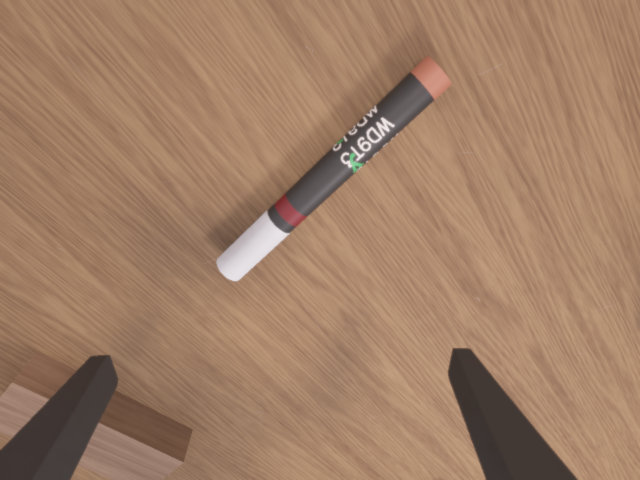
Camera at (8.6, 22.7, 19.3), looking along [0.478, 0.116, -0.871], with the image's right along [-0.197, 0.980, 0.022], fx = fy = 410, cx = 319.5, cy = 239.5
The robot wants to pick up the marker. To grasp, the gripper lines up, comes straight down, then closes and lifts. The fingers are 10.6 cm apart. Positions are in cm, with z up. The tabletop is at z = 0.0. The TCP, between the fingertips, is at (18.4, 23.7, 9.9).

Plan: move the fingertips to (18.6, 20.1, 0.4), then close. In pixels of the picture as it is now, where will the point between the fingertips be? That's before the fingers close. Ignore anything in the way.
(223, 217)

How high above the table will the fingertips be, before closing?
0.4 cm

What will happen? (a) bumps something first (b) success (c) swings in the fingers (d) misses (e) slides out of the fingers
b
